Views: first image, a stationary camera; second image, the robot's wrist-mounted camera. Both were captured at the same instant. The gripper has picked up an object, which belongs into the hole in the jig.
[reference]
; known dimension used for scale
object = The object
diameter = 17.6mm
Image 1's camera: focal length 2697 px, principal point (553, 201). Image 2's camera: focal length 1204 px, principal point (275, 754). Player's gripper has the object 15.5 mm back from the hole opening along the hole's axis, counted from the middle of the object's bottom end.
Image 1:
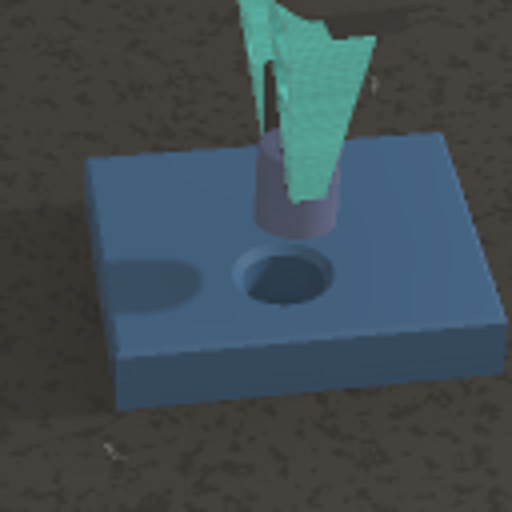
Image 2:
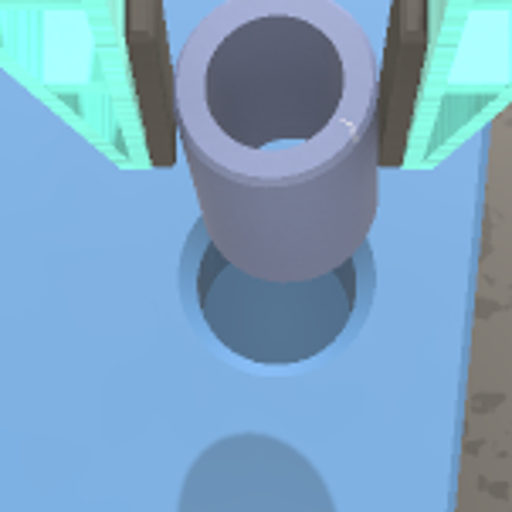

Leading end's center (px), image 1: (295, 218)
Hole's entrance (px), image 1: (283, 273)
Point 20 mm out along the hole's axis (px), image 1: (284, 199)
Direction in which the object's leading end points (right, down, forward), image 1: [-0.10, 0.86, 0.50]
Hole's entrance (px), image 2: (276, 278)
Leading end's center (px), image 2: (289, 196)
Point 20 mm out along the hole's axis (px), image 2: (277, 195)
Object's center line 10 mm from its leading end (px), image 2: (281, 138)
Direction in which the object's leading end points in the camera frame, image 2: [0.08, 0.06, 0.99]
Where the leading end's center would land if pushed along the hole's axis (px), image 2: (287, 260)
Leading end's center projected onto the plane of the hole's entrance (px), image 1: (293, 275)

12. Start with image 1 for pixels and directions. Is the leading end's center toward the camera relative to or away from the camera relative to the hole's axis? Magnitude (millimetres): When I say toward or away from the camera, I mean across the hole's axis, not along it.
0.7 mm toward

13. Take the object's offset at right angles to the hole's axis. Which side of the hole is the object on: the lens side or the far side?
the lens side

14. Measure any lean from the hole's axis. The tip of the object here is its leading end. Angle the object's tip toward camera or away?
away

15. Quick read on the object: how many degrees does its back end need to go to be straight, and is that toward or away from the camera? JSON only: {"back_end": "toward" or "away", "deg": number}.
{"back_end": "toward", "deg": 6}

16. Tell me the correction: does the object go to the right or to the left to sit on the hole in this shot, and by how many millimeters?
To the left, 2.2 millimeters

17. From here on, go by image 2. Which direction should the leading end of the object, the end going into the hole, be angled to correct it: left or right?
left

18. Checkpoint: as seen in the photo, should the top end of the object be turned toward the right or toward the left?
right

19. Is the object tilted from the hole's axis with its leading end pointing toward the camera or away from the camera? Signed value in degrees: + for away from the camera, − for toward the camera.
-4
